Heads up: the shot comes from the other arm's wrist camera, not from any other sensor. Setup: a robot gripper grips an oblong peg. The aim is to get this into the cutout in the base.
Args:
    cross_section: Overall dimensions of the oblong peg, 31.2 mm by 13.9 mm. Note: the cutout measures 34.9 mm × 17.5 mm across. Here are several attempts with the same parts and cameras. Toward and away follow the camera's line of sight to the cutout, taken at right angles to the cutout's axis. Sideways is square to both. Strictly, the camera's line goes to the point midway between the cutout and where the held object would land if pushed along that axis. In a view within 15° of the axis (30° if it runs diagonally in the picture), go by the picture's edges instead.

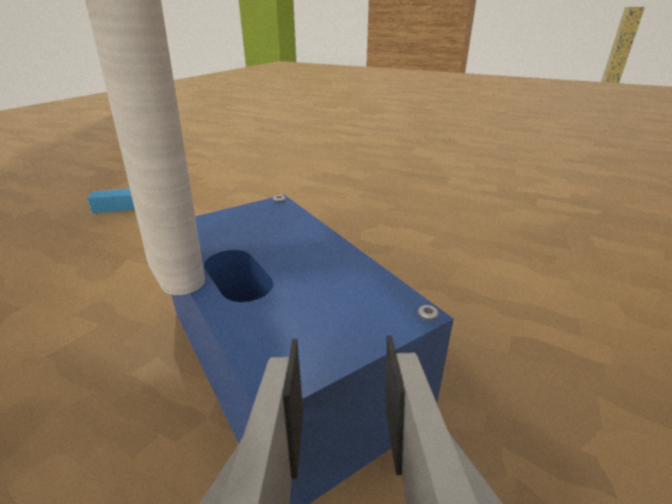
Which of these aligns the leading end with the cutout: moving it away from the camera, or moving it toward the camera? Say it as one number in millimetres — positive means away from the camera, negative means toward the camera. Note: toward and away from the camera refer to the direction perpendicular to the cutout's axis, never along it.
-8.6
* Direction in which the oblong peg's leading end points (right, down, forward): [-0.04, 0.87, 0.50]

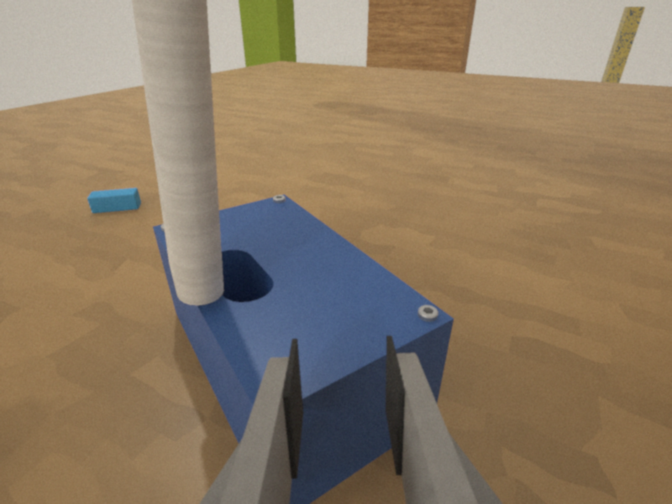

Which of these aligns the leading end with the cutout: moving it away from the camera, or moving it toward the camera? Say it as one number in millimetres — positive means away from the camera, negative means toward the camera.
+3.0
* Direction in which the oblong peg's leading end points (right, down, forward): [-0.11, 0.84, 0.52]

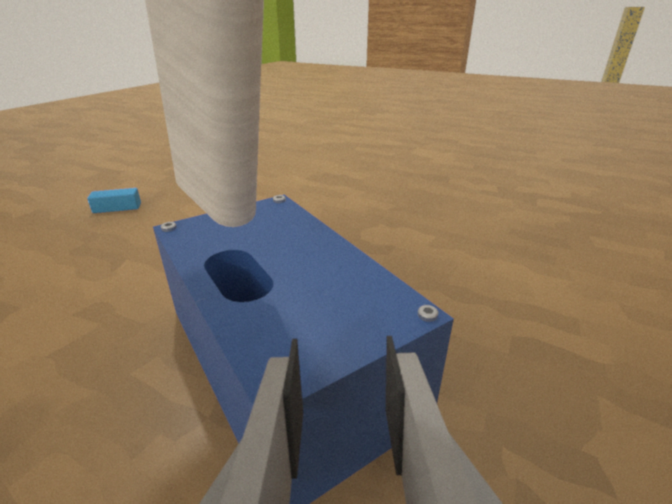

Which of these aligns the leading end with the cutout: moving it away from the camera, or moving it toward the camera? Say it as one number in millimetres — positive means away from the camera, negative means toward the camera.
-1.9
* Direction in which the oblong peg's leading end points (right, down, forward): [-0.19, 0.62, 0.76]

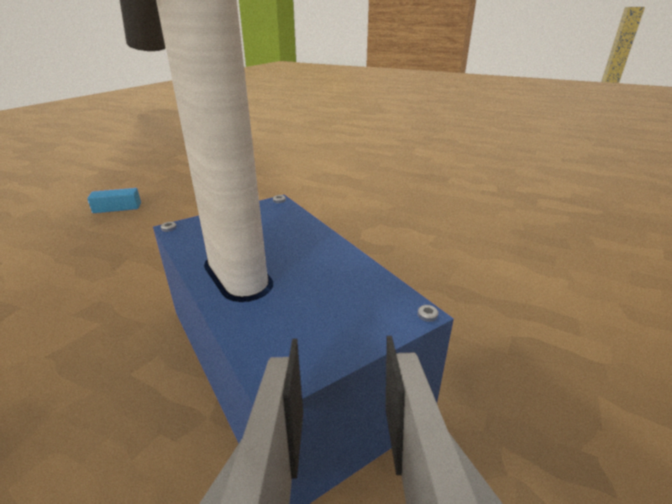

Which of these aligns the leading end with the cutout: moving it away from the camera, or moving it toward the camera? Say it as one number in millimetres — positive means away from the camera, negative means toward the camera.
0.0
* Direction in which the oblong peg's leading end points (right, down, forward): [0.00, 0.86, 0.52]

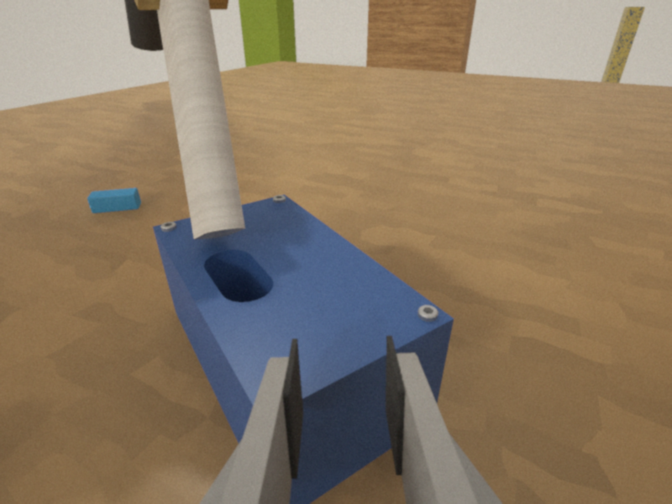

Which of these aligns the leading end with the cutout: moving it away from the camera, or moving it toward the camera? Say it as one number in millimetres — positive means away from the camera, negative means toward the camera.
-14.3
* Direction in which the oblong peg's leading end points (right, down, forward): [0.16, 0.99, 0.00]

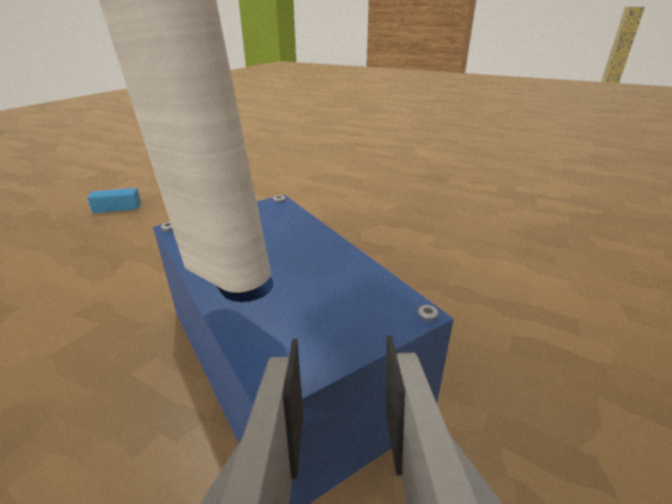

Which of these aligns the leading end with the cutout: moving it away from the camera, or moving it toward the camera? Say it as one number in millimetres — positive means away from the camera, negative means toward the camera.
+21.3
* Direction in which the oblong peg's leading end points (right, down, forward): [0.08, 0.87, 0.49]

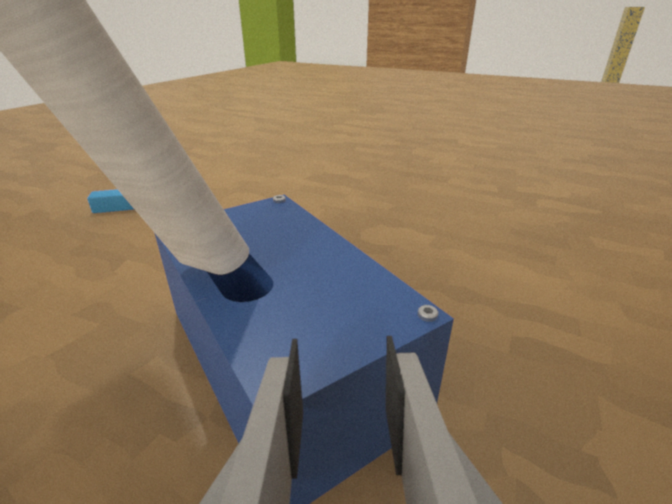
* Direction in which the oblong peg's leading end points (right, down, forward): [0.31, 0.69, 0.65]

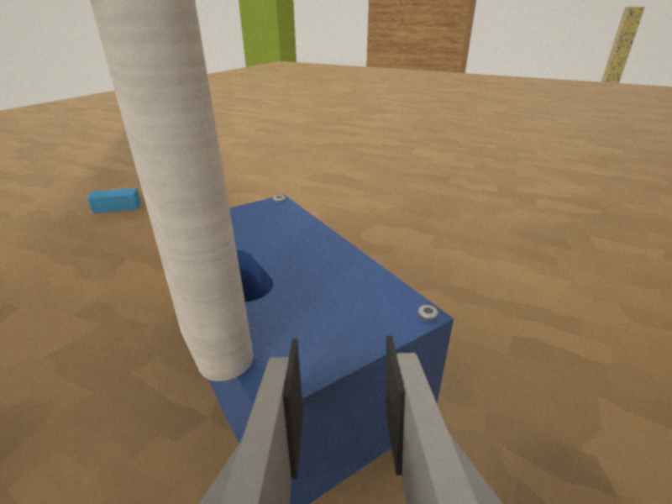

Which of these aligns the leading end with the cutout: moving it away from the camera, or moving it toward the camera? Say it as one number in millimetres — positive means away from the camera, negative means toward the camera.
+32.6
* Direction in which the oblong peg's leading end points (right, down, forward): [0.01, 0.87, 0.49]
